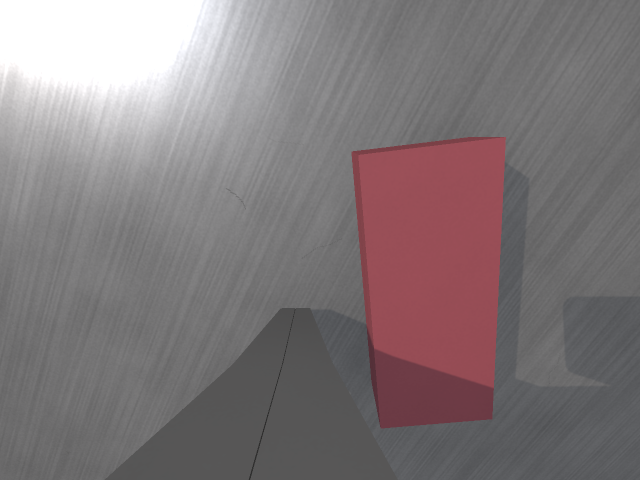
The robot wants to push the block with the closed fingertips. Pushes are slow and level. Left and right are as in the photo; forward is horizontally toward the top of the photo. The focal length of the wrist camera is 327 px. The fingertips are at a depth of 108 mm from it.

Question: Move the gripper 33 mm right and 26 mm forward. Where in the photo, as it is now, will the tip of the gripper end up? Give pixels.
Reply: [404, 253]

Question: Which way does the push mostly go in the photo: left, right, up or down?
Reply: right

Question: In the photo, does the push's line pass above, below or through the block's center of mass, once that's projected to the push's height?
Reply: Above it

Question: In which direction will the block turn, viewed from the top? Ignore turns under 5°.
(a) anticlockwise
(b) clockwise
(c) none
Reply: b
